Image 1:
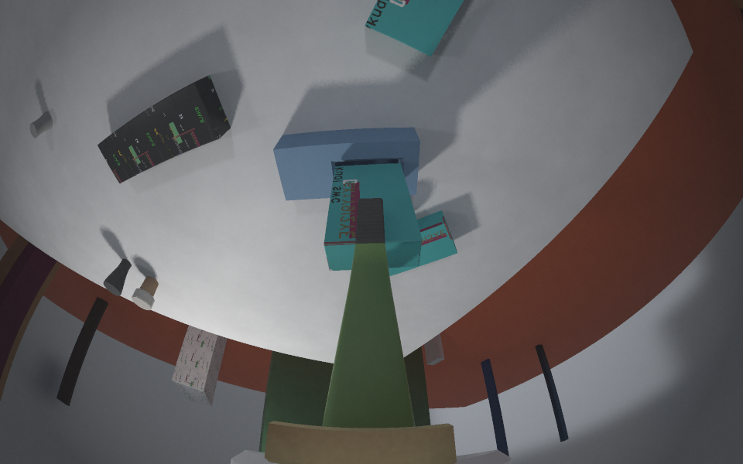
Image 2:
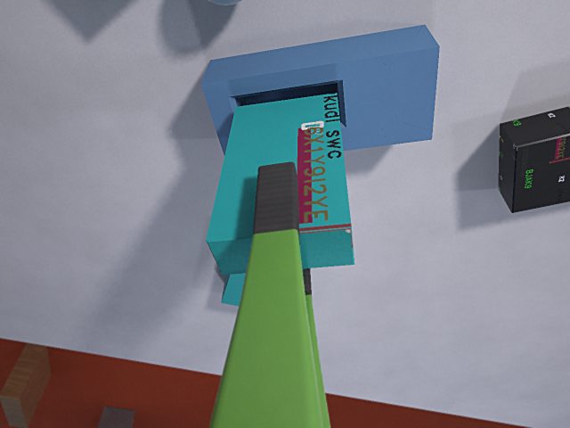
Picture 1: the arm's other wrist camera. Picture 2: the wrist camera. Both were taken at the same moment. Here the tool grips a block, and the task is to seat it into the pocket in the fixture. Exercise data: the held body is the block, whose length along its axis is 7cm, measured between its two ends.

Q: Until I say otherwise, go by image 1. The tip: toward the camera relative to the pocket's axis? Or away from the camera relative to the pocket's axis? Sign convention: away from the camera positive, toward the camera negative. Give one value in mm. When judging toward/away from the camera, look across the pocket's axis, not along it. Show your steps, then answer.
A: Image 1: tip at [368, 175], pocket at [368, 173]
Image 2: tip at [288, 117], pocket at [288, 112]
Let g be the gap along the axis, d the offset away from image 1's camera, and s the offset to the right in image 1
s ≈ 0.0 mm
In image 1 it looks 1.2 mm out along the axis: 0.51 g + 0.86 d = 1.2
In image 2 it looks 1.7 mm out along the axis: 0.49 g - 0.86 d + 0.15 s = 1.7
Solving: g = 2.9 mm, d = -0.3 mm
So: -0.3

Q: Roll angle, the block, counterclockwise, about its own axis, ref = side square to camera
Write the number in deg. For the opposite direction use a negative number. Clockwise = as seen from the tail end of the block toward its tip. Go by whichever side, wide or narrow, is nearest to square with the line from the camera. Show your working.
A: Across its tip, its midline runs from [337, 177] to [399, 174]
Square to the camera, that would run from [337, 178] to [399, 173]
So it's rolled about 1° clockwise
So: -1
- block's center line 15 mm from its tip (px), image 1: [369, 188]
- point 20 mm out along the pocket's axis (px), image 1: [368, 191]
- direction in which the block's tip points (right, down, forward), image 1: [-0.04, -0.65, 0.76]
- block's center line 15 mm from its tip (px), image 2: [287, 139]
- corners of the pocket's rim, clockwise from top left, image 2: [234, 100], [337, 85], [341, 124], [244, 137]
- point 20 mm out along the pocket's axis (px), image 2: [288, 139]
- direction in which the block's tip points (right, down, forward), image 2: [0.03, -0.71, 0.70]
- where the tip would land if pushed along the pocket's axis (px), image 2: [288, 113]
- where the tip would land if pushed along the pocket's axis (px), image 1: [368, 173]

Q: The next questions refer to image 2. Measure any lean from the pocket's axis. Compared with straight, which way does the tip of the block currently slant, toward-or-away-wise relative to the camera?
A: Toward the camera

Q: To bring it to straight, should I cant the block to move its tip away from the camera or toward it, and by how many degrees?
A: Tip away from the camera, 2°
